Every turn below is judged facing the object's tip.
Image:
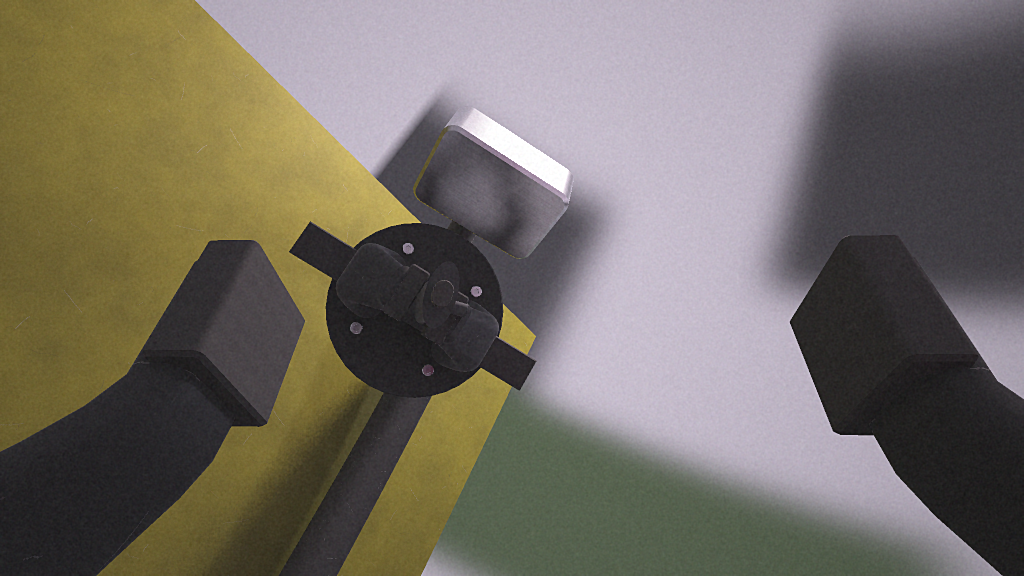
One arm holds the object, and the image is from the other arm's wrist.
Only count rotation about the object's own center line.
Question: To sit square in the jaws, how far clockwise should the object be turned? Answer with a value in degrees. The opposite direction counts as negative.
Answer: 15
